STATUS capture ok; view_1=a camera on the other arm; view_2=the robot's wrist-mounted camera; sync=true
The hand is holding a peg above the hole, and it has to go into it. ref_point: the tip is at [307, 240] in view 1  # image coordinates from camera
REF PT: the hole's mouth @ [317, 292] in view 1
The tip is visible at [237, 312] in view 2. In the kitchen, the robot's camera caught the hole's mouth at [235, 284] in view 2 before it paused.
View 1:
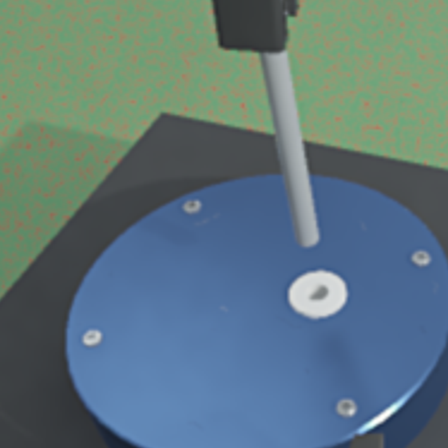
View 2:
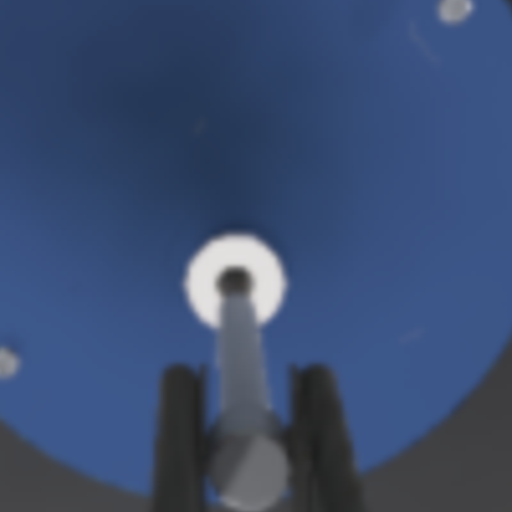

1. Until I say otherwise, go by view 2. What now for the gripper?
It's lined up and straight, so slide it straight in.
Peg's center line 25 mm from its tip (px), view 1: [293, 166]
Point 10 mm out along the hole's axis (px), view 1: [312, 267]
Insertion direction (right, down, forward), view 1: [0.04, 0.66, 0.75]
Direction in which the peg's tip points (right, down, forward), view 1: [0.03, 0.66, 0.75]
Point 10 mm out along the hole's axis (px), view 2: [236, 297]
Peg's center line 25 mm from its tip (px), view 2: [240, 353]
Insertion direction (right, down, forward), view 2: [0.00, -0.21, 0.98]
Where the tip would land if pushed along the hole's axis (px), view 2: [234, 285]
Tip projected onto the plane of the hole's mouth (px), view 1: [317, 292]
